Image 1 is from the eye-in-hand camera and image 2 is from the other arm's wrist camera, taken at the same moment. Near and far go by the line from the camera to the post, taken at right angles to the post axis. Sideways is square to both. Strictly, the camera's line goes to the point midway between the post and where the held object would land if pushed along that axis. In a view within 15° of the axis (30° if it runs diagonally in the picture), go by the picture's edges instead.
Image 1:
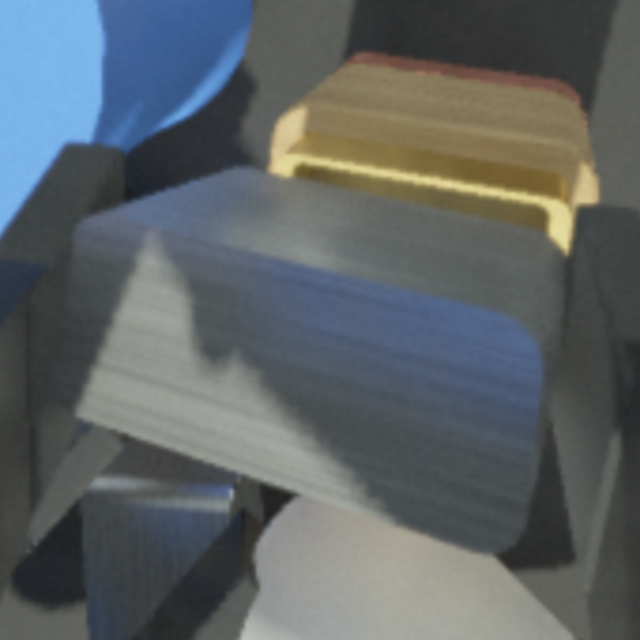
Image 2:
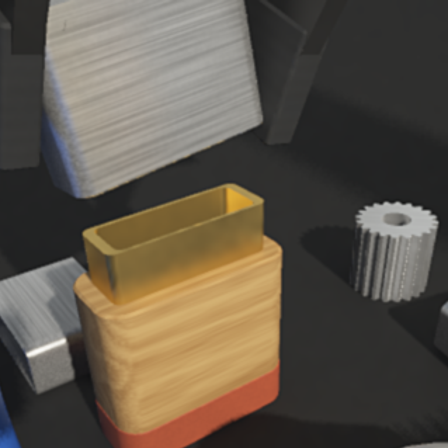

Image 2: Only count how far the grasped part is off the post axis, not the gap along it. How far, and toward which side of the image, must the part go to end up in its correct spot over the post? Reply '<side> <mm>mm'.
right 1.8mm

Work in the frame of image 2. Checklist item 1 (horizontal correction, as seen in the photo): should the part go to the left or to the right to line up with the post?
Right

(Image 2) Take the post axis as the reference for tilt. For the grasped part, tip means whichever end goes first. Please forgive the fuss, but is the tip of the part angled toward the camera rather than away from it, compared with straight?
Yes

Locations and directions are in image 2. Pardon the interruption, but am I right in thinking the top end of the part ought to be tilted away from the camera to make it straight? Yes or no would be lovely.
No

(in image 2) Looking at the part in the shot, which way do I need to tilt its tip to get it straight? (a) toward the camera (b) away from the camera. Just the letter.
b

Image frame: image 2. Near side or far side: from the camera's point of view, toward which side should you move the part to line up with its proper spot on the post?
Far side

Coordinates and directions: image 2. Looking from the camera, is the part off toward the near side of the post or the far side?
Near side

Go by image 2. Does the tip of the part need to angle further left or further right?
Further left

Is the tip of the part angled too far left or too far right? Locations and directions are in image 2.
Too far right

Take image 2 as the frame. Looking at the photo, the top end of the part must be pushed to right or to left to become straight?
right
